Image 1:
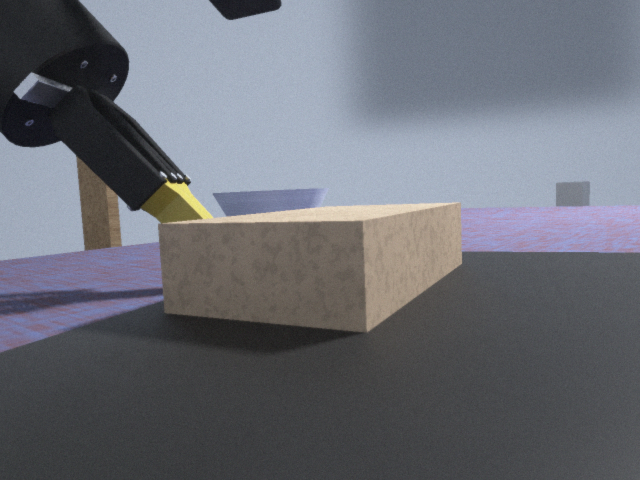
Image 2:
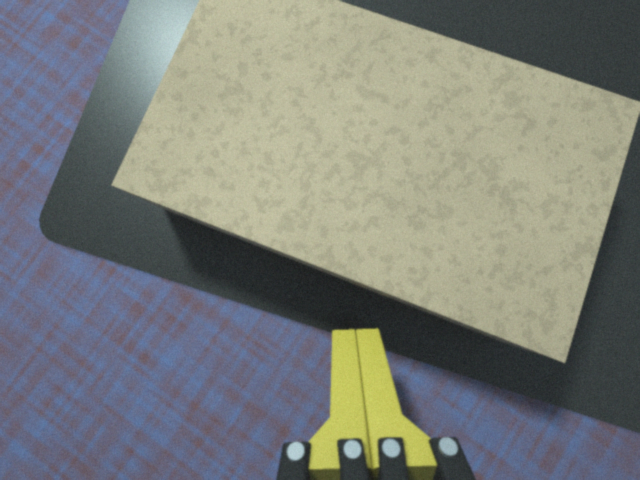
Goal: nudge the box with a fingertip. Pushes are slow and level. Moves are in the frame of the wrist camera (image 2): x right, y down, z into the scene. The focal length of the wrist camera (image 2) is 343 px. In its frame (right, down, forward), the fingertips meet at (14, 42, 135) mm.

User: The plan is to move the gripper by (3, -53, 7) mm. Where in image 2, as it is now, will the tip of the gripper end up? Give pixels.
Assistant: (361, 213)

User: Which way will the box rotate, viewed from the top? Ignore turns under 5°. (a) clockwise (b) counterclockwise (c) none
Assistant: c

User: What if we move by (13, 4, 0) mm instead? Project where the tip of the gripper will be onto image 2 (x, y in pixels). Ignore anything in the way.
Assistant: (387, 357)

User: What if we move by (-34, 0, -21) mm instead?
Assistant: (259, 367)

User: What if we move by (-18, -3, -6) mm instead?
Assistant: (308, 344)

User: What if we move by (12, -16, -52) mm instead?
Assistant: (429, 350)

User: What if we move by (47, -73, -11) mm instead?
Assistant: (487, 152)
